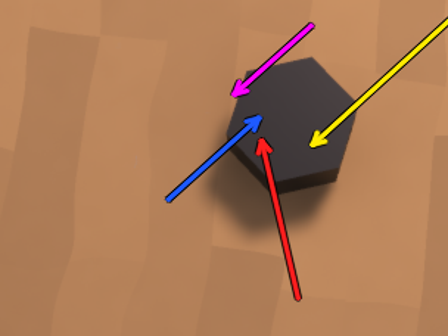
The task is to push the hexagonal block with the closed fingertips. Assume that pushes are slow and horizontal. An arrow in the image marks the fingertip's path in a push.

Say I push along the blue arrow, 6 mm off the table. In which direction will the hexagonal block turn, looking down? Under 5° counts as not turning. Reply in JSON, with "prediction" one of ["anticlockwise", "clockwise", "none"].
{"prediction": "clockwise"}
